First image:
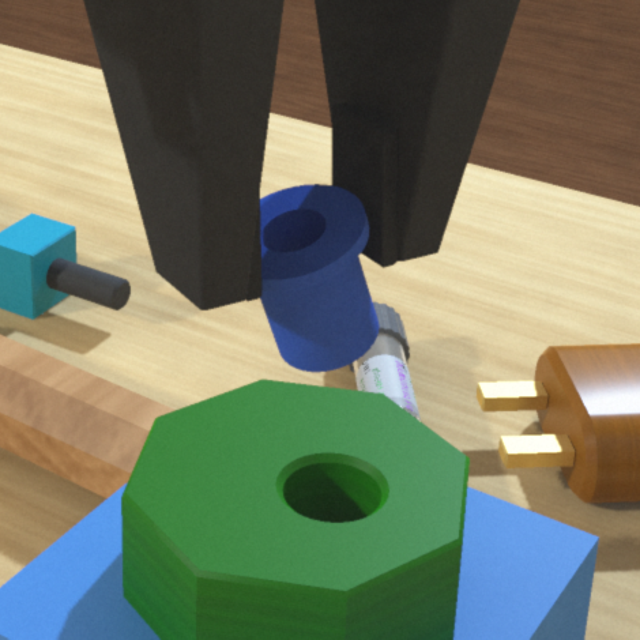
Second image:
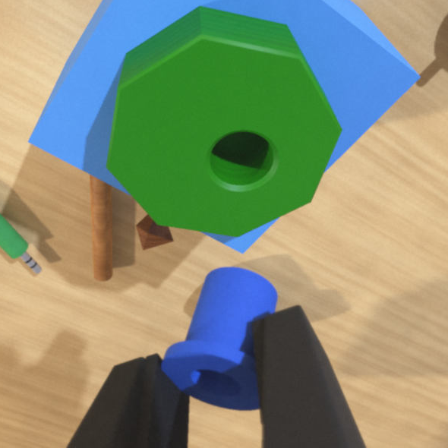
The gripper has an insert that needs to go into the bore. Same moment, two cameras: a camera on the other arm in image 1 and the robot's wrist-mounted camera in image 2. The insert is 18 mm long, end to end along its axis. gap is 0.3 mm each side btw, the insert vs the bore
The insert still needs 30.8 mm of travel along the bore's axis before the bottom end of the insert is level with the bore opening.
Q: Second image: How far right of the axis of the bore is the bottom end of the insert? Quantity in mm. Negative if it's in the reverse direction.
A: -3.8

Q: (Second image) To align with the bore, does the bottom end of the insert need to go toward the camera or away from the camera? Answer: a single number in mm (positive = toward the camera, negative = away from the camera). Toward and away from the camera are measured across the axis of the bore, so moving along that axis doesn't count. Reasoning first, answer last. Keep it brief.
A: The second image: leading end at (240, 290), bore at (242, 162)
The first image: leading end at (328, 334), bore at (332, 486)
Let g be the gap along the axis, d the offset away from the second image's camera, and s the offset to the right in the second image
s ≈ -3.8 mm
In the second image it looks 23.5 mm out along the axis: 0.56 g + 0.83 d + 0.02 s = 23.5
In the first image it looks 19.6 mm out along the axis: 0.8 g - 0.58 d + 0.16 s = 19.6
Solving: g = 30.8 mm, d = 7.6 mm
Final answer: +7.6

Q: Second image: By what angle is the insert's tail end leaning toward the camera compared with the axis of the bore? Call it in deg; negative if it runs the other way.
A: -7
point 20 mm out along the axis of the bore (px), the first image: (338, 370)
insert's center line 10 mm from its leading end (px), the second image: (227, 338)
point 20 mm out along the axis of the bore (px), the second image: (251, 218)
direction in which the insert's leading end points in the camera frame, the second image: [0.28, -0.68, 0.68]
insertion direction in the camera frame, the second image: [-0.02, -0.57, 0.82]
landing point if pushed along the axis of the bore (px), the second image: (229, 191)
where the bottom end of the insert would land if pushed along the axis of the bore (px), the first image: (319, 522)
